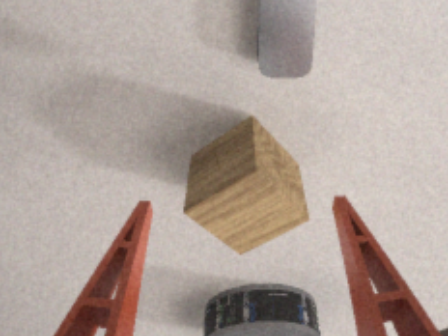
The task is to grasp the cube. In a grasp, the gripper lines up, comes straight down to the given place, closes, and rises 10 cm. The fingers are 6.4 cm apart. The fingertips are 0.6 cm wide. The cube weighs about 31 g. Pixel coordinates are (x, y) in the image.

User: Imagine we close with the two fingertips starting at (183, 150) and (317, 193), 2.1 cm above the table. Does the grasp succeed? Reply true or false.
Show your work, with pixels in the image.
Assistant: Way in: clear.
The fingers overlap it by 1.7 cm from their tips.
Width at the pads: 4.2 cm
Once gripped, the pads press on it about 15° from head-on.
Weight: about 31 g
Center of mass: (246, 186), 1.1 cm horizontally from the middle of where it's gripped
The pads can hold that.
Answer: true
